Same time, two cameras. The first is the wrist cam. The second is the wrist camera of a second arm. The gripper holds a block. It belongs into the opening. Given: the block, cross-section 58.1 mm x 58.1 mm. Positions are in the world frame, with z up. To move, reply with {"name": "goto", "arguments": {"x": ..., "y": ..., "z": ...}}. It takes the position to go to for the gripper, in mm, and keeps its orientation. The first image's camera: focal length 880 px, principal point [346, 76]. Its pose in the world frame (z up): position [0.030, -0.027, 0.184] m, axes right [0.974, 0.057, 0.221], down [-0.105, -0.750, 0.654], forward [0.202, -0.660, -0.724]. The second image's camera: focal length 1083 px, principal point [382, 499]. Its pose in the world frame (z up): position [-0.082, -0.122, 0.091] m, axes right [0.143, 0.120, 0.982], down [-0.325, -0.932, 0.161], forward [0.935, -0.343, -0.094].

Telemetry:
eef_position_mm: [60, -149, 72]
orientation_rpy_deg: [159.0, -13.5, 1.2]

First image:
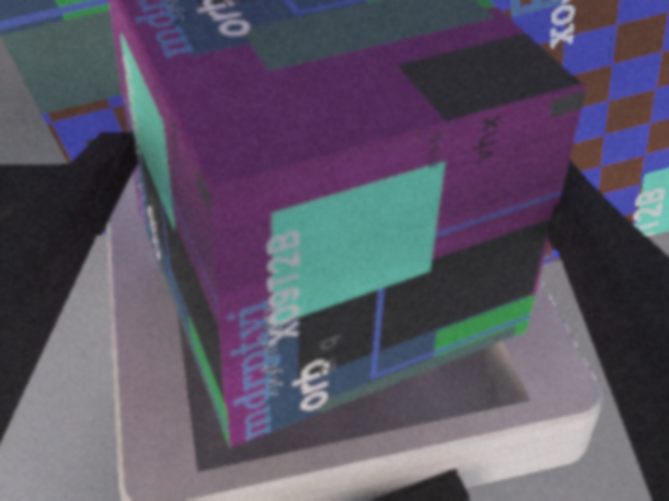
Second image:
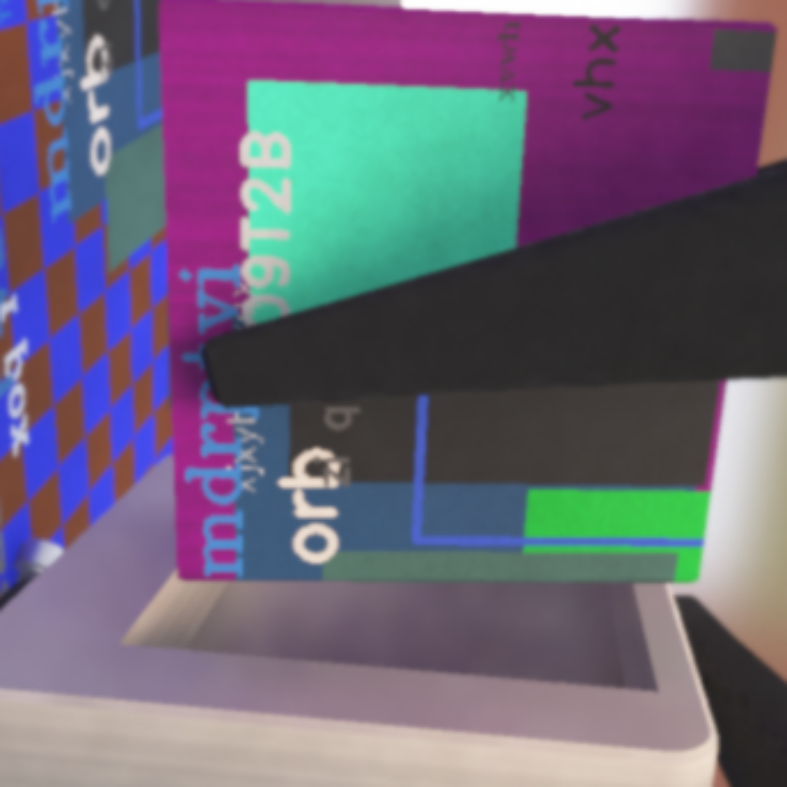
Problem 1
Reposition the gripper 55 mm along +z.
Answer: {"name": "goto", "arguments": {"x": 60, "y": -149, "z": 127}}

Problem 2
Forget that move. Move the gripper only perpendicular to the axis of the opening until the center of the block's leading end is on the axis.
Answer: {"name": "goto", "arguments": {"x": 63, "y": -149, "z": 71}}
